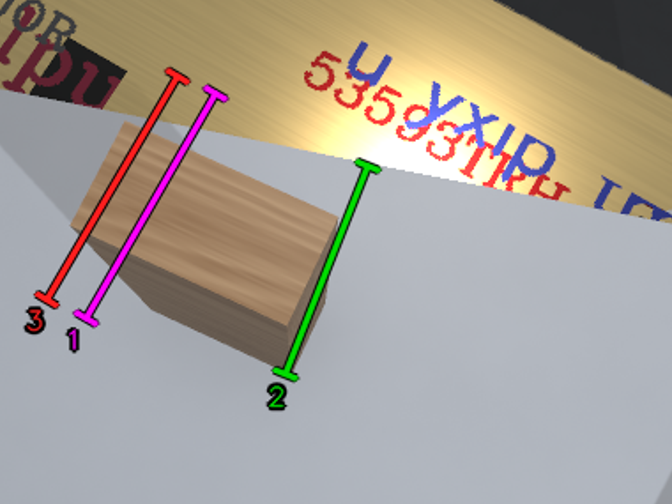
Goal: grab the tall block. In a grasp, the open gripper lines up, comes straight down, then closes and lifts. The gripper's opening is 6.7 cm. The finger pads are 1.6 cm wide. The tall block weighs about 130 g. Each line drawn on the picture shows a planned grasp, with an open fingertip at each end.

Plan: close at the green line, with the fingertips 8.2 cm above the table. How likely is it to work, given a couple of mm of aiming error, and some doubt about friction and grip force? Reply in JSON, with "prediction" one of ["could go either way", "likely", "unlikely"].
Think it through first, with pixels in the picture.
Open fingertips: (285, 374) and (367, 166)
Way in: clear.
The fingers overlap it by 4.5 cm from their tips.
Width at the pads: 3.1 cm
Once gripped, the pads press on it head-on.
Weight: about 130 g
Center of mass: (224, 273), 2.8 cm horizontally from the middle of where it's gripped
The pads can hold that.
Answer: {"prediction": "likely"}
